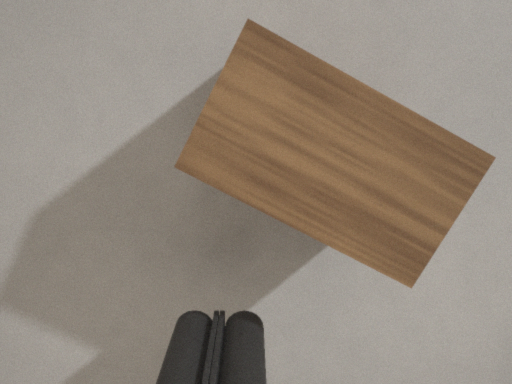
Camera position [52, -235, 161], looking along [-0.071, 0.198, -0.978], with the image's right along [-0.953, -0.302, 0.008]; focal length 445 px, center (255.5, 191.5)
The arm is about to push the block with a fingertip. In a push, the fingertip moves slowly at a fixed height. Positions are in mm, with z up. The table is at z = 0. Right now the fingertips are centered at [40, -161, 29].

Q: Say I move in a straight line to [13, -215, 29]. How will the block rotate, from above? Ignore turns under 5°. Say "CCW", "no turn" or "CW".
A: CCW

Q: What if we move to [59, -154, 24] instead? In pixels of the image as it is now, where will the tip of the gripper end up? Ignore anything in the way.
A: [160, 323]

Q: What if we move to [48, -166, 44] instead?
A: [196, 333]
